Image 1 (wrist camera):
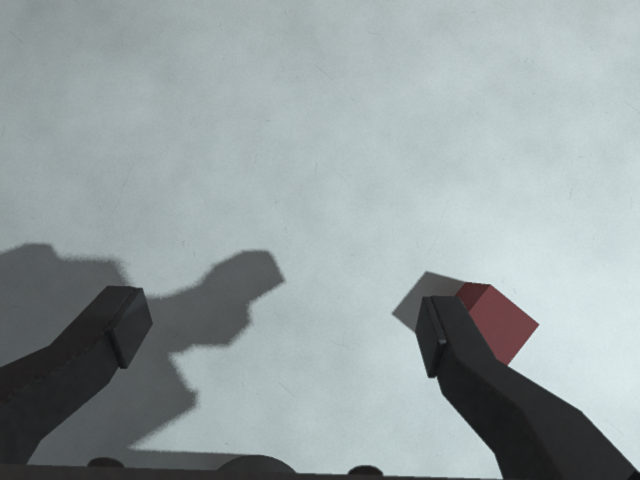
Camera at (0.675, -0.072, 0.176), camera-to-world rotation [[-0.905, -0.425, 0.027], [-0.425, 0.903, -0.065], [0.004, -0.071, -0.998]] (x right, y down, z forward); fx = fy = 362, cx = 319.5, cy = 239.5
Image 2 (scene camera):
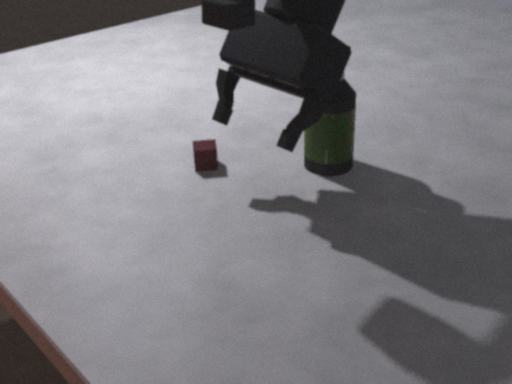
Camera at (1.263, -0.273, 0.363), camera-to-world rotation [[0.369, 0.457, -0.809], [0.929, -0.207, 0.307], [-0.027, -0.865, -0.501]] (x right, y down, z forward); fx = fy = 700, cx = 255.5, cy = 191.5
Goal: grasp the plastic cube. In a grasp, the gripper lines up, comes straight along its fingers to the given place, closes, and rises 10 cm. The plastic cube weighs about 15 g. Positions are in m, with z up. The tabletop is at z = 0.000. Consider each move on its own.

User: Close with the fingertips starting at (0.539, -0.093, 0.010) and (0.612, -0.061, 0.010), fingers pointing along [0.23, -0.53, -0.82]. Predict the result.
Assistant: It slips out as the fingers close.

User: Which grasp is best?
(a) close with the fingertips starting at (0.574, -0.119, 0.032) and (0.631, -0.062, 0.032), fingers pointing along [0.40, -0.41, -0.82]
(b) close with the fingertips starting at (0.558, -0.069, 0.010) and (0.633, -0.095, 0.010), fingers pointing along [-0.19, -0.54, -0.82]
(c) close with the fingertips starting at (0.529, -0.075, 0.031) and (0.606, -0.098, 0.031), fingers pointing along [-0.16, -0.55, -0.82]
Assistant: (b)
